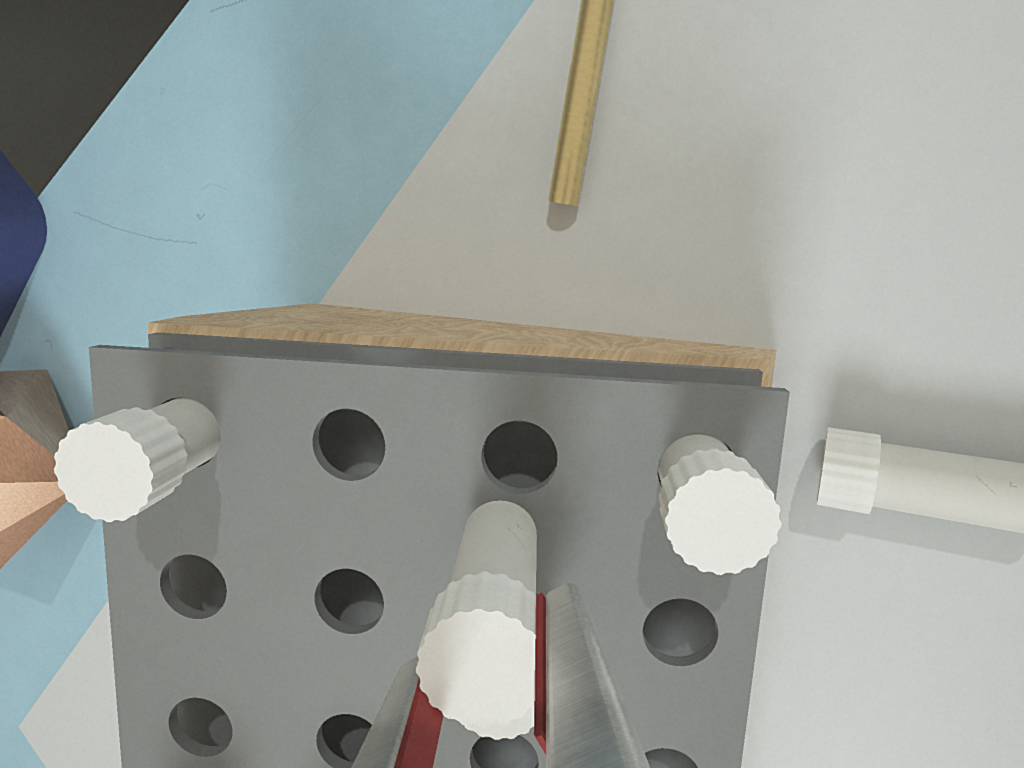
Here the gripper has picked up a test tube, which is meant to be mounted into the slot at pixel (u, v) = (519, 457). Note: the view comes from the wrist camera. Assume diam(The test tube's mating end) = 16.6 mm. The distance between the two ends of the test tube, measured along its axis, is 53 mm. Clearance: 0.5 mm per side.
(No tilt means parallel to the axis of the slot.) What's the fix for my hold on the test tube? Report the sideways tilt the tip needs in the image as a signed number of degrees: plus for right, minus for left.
3°
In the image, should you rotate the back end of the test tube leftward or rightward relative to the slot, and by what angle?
Leftward, 3°
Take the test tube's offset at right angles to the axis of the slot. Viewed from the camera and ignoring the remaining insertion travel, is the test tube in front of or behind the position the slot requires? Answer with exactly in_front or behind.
behind
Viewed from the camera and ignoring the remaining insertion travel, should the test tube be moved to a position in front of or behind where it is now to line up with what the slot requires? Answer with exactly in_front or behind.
in_front
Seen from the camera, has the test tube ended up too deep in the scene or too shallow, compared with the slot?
Too deep
